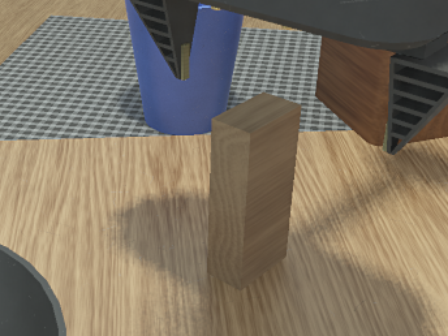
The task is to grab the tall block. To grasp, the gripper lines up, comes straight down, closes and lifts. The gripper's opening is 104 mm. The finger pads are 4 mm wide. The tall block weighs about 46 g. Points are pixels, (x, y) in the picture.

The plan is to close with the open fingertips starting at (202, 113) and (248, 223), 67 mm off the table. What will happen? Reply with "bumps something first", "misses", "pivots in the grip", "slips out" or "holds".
slips out
